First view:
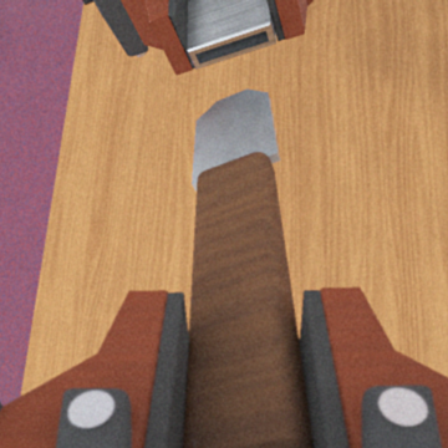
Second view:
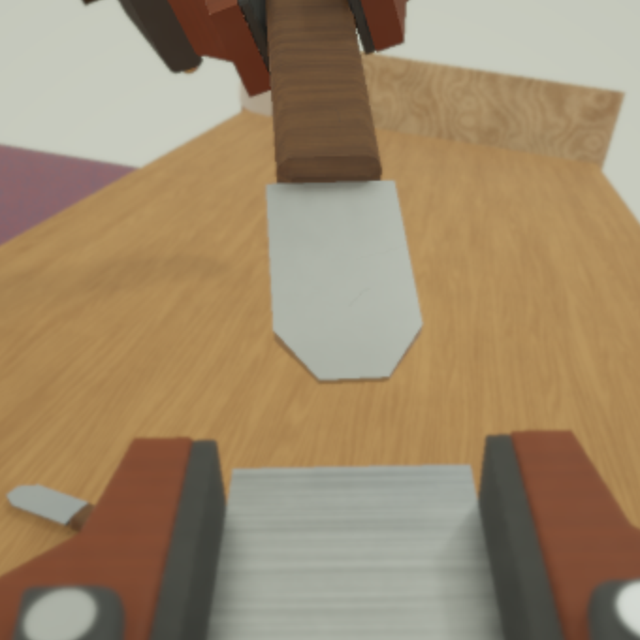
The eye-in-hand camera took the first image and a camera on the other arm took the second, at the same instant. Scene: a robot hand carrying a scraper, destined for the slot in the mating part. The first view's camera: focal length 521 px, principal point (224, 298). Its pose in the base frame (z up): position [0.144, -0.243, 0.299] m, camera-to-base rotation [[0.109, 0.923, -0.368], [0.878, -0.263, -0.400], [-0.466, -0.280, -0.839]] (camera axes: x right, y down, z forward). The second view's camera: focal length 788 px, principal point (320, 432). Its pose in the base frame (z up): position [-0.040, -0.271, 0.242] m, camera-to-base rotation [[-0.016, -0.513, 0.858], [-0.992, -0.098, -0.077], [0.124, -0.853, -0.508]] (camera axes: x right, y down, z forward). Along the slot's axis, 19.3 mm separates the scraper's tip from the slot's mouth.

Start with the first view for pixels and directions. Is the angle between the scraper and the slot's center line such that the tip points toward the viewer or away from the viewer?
Away

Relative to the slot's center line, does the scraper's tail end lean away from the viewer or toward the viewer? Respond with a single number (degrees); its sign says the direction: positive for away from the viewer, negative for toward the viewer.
-16

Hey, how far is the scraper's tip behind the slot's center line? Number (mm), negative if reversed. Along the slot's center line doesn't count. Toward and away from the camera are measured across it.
0.3

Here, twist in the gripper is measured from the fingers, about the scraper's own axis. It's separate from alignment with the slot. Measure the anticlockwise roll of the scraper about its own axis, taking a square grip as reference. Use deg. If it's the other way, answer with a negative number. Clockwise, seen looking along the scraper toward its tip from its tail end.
20

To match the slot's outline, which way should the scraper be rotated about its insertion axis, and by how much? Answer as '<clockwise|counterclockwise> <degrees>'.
clockwise 3

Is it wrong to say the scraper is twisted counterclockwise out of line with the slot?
No
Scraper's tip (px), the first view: (232, 96)
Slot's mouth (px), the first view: (231, 47)
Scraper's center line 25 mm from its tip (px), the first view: (234, 144)
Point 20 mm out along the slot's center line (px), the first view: (234, 97)
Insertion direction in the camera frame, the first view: [-0.02, -0.87, 0.49]
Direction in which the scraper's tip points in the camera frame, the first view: [-0.01, -0.70, 0.71]
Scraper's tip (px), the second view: (353, 380)
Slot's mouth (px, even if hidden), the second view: (351, 488)
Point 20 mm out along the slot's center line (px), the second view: (349, 376)
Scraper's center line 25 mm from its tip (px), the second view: (336, 242)
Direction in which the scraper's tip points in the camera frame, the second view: [0.07, 0.82, -0.57]
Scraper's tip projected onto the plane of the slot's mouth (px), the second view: (356, 489)
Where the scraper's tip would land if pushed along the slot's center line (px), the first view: (229, 49)
